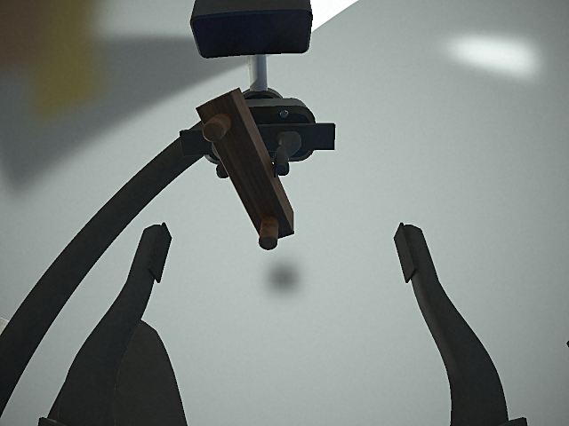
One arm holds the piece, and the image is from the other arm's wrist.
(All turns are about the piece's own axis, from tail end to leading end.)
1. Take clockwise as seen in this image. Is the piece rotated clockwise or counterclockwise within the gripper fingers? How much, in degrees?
20° counterclockwise
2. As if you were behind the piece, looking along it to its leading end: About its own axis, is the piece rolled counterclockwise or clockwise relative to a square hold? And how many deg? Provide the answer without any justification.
20° clockwise
